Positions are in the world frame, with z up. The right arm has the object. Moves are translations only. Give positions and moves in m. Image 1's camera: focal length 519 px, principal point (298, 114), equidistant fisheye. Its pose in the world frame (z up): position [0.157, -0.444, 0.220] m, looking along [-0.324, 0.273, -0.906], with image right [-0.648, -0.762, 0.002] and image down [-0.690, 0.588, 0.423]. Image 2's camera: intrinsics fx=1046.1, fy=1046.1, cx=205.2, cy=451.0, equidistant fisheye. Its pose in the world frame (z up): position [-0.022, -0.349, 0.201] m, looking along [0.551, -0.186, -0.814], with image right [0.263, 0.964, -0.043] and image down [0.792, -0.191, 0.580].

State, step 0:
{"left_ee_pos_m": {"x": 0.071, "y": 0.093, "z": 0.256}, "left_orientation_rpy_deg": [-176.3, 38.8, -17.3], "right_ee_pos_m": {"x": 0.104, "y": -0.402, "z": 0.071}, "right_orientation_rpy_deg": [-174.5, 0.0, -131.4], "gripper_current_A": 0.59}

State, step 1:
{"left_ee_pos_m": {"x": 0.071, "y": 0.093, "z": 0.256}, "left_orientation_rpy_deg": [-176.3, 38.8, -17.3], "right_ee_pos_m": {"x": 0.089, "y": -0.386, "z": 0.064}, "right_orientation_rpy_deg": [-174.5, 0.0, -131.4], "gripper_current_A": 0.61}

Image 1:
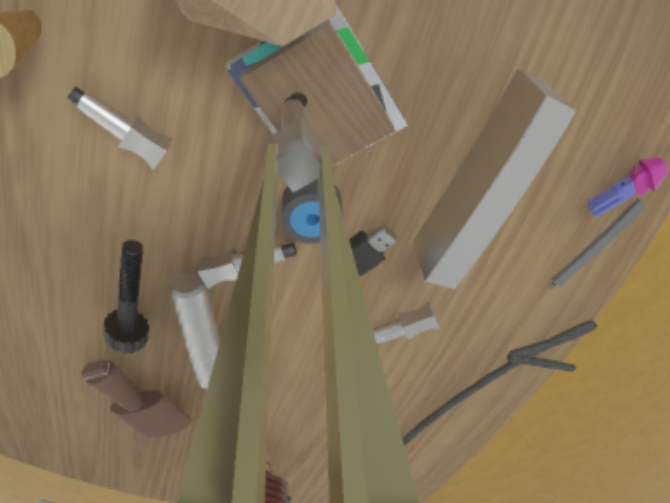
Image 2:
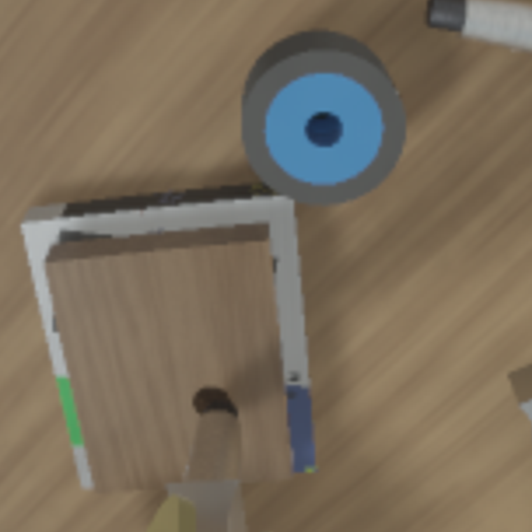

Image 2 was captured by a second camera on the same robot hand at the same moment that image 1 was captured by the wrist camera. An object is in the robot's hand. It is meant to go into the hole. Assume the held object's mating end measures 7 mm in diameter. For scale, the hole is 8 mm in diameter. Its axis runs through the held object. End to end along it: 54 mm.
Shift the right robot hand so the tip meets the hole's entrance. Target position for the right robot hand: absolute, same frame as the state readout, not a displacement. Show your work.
Now at {"x": 0.089, "y": -0.386, "z": 0.064}
Move by {"x": -0.001, "y": -0.002, "z": -0.003}
x: 0.089 - 0.001 = 0.088
y: -0.386 - 0.002 = -0.388
z: 0.064 - 0.003 = 0.061
Answer: {"x": 0.088, "y": -0.388, "z": 0.061}
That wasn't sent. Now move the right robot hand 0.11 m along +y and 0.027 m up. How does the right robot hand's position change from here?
{"x": 0.000, "y": 0.110, "z": 0.027}
